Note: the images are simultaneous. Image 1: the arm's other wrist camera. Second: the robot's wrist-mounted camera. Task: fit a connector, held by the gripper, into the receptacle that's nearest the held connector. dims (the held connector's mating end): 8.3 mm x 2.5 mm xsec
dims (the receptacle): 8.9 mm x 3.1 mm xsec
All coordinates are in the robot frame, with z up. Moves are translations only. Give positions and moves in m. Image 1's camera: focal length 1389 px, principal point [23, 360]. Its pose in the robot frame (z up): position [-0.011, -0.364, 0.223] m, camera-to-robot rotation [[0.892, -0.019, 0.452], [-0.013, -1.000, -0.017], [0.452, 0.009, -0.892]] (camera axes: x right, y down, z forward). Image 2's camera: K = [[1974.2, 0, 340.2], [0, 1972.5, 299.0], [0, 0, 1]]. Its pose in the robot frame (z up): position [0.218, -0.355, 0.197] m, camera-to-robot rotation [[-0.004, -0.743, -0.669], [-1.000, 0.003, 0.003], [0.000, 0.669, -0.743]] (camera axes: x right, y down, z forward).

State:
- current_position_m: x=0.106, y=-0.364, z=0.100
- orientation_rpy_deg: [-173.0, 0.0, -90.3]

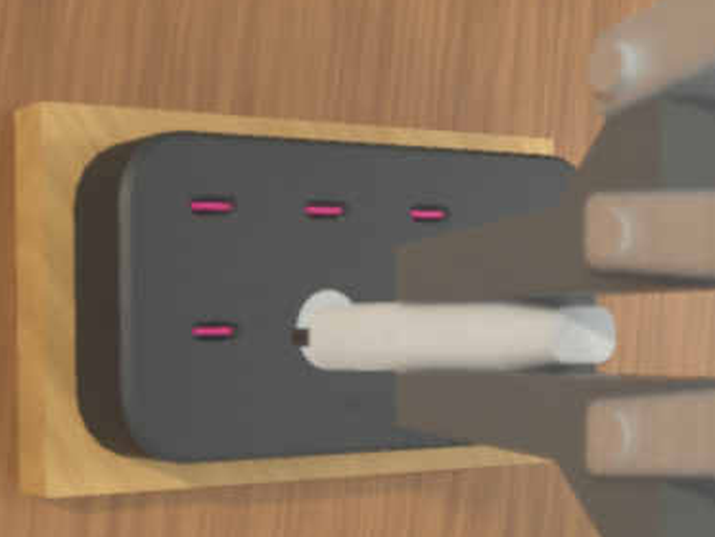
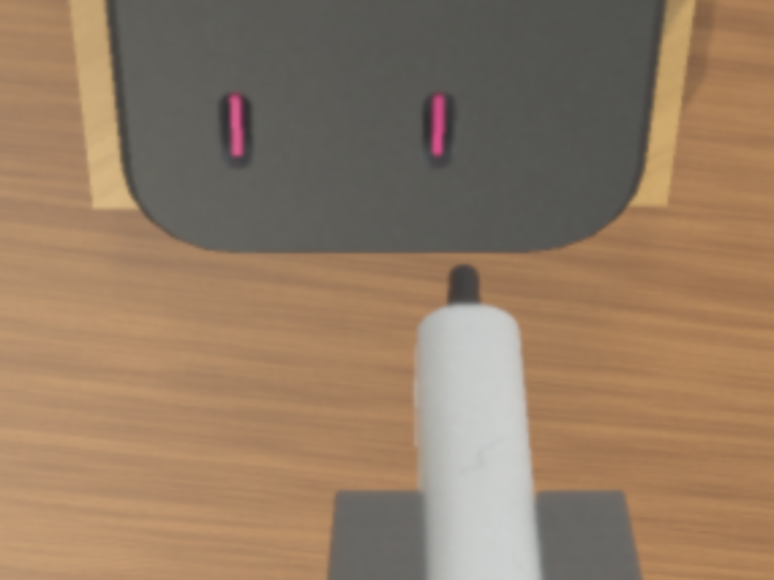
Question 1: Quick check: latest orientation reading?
[-173.0, 0.0, -90.3]
